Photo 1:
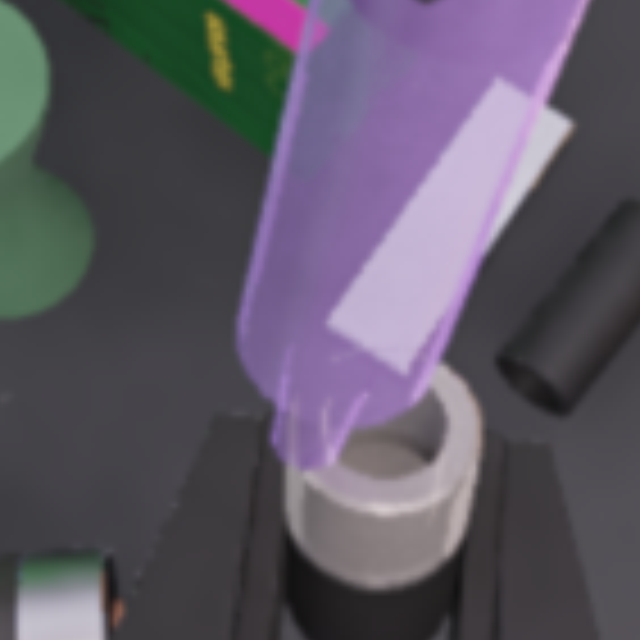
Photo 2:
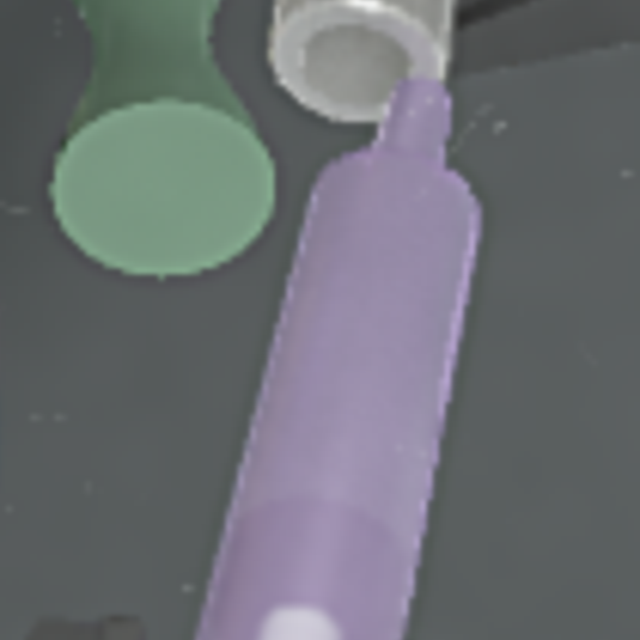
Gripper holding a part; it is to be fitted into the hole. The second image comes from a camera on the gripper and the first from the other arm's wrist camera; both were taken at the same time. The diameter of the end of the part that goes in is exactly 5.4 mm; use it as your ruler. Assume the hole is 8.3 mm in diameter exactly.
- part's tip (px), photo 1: x=306, y=440
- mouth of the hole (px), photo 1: x=385, y=424
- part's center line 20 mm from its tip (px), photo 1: x=362, y=262
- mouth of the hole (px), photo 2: x=356, y=66
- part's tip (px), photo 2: x=420, y=100
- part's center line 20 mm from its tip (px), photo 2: x=377, y=293
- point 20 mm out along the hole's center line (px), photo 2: x=327, y=287
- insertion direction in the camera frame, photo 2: [0.06, -0.84, 0.54]
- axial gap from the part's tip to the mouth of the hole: 0.5 mm
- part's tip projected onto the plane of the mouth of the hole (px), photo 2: x=421, y=95
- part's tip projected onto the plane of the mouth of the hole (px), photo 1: x=306, y=443

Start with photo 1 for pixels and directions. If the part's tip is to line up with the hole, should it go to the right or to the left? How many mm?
5.0 mm right

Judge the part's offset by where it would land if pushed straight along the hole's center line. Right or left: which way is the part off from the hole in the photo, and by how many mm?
Left, 5.0 mm

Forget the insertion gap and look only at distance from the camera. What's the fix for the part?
Move it away from the camera.

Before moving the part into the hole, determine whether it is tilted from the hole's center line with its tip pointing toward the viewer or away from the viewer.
away

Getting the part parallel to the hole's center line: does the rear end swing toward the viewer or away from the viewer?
away

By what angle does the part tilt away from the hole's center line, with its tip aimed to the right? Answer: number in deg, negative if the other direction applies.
-8

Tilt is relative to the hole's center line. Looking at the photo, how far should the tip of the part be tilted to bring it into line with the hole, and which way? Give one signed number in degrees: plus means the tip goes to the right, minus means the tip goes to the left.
8°
